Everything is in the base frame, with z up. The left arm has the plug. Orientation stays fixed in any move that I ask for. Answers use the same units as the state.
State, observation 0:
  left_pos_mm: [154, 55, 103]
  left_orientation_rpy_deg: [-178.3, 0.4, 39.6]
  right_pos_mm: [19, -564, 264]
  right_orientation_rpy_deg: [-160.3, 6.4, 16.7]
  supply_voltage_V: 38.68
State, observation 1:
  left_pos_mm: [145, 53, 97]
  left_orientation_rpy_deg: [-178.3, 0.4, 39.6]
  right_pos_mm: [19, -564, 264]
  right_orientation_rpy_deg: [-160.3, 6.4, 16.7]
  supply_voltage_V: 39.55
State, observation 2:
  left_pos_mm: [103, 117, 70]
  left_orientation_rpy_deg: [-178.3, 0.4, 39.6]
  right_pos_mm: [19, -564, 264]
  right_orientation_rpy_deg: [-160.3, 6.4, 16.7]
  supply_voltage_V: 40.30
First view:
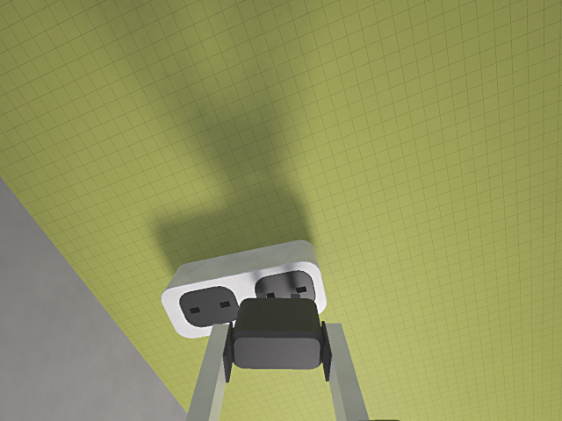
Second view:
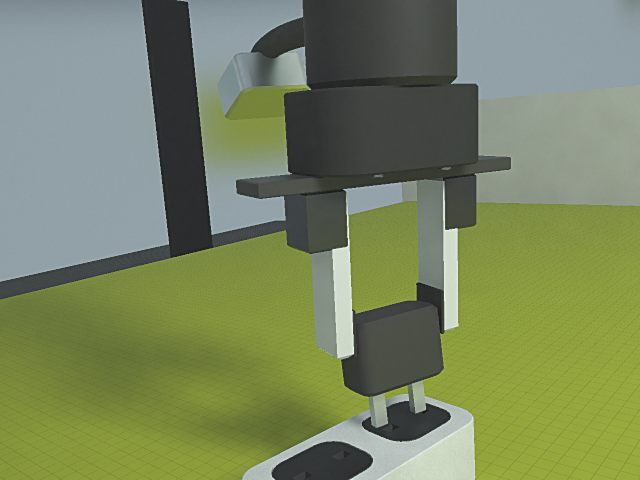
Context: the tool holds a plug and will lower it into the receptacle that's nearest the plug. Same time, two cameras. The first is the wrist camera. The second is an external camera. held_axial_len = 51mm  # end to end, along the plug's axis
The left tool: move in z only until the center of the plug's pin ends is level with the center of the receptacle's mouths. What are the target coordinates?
[103, 117, 68]

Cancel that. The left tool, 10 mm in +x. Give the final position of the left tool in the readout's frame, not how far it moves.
[113, 117, 70]
